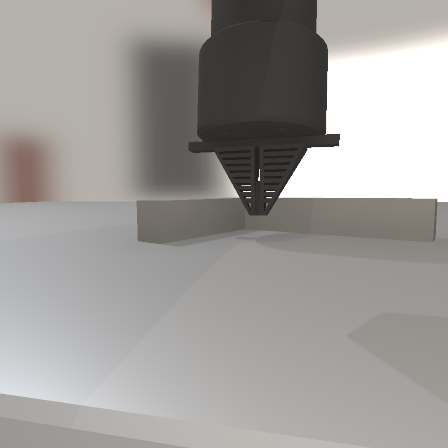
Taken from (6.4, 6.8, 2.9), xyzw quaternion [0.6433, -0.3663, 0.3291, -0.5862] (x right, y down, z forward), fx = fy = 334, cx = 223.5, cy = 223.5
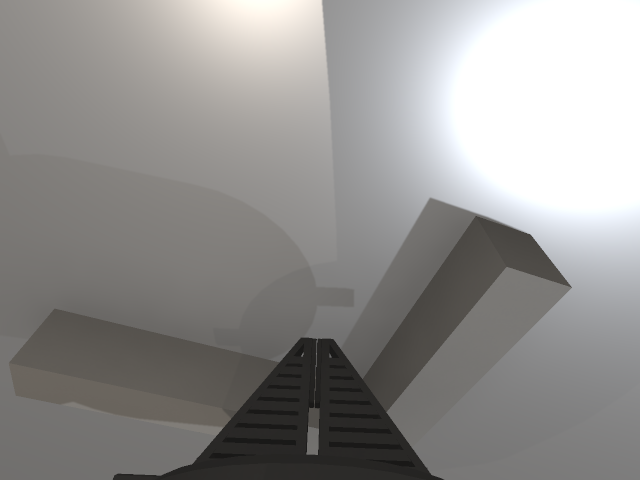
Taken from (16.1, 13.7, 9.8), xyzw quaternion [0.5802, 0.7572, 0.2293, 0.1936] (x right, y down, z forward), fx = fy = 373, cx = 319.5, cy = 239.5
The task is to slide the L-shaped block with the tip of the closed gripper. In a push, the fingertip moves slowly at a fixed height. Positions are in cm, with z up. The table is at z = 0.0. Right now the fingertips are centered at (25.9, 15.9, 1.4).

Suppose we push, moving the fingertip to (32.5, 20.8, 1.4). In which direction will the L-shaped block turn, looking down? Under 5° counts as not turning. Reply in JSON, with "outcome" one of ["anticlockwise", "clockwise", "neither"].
{"outcome": "clockwise"}
